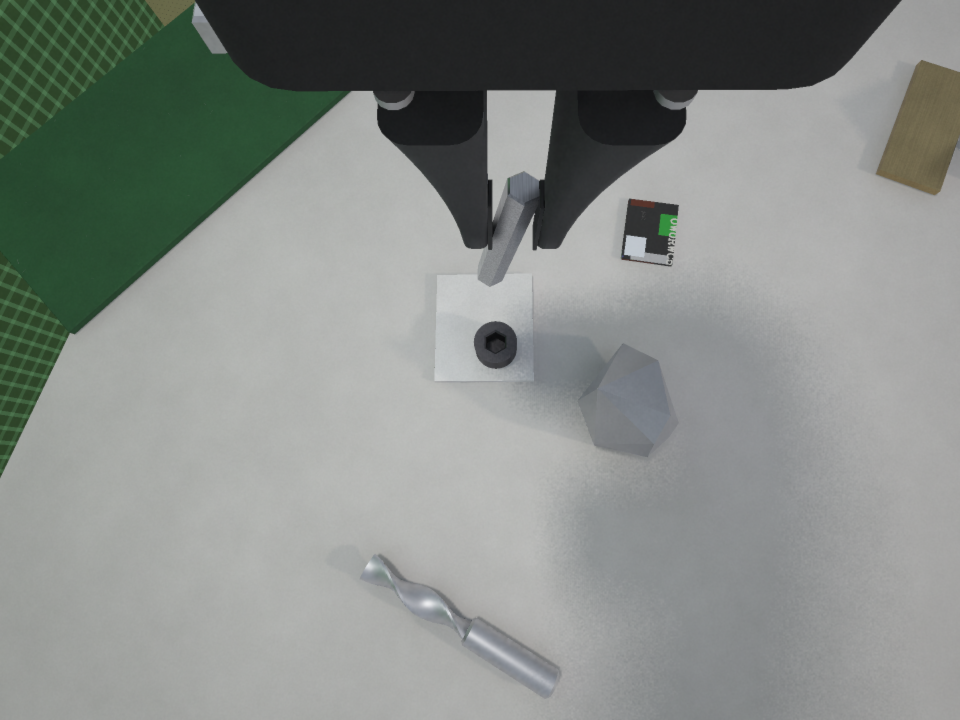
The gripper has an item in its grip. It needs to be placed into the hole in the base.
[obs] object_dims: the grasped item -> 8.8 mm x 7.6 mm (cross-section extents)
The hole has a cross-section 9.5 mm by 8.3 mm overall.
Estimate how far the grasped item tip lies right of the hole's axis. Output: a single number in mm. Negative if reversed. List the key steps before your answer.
Bottom at (489, 274), hole at (495, 341)
Gap along the axis ≈ 73.5 mm
Pushed straight in, it lands at (496, 340)
Its miss has a component of 1.3 px right
Scale that way ≈ 2.27 px/mm
Offset = 1.3 / 2.27 = 0.6 mm
Answer: +0.6
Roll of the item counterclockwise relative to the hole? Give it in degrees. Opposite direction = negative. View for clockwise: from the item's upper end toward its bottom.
-1
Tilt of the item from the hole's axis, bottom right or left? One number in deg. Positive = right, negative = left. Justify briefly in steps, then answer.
Bottom at (489, 274)
30 mm back along its center line: (508, 227)
If it were straight, that would be at (484, 227)
The difference has a component of 23.9 px right
At about 3.97 px/mm, that's 23.9 / 3.97 = 6.0 mm
Its upper end leans asin(6.0 / 30) = 12° that way, so its bottom points left
Answer: -12
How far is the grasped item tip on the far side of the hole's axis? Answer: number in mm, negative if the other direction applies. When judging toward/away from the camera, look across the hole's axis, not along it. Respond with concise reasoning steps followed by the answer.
Bottom at (489, 274), hole at (495, 341)
Gap along the axis ≈ 73.5 mm
Pushed straight in, it lands at (496, 340)
Its miss has a component of 1.7 px away from the camera
Scale that way ≈ 2.18 px/mm
Offset = 1.7 / 2.18 = 0.8 mm
Answer: +0.8
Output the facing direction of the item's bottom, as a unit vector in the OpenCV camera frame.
[-0.14, 0.24, 0.96]
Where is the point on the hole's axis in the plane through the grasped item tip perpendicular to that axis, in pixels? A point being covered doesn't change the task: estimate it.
(488, 277)
